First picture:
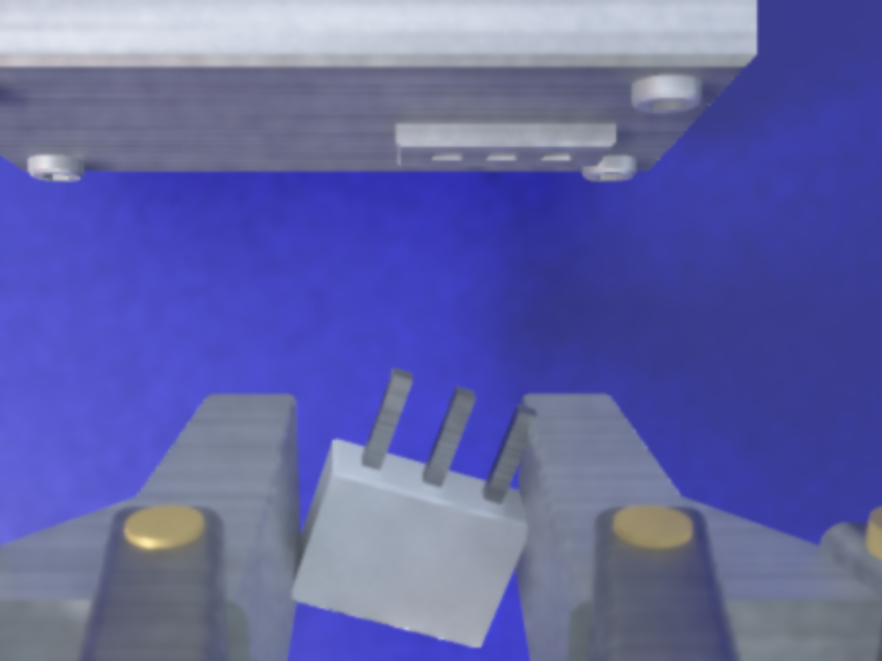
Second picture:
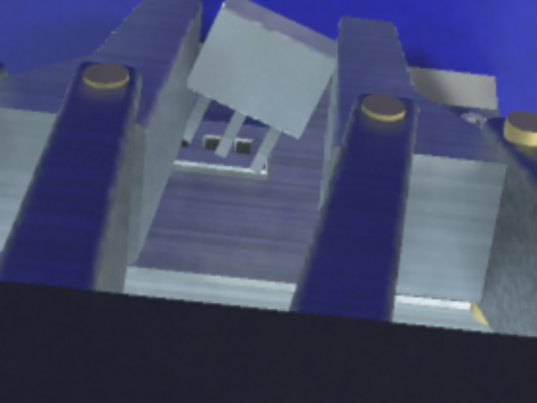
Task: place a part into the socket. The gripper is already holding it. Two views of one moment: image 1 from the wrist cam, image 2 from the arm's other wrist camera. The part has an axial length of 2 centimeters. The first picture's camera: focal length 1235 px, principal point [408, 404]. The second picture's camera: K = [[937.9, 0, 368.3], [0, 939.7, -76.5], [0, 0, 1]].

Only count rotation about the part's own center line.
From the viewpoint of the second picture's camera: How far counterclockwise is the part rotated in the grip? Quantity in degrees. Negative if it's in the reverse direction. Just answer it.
-2
